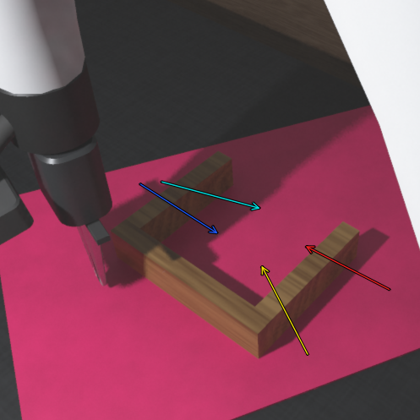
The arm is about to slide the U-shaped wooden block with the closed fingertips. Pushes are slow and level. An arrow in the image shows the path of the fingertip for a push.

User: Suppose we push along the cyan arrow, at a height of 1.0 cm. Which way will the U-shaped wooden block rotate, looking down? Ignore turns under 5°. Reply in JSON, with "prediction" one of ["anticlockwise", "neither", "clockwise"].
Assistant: {"prediction": "clockwise"}
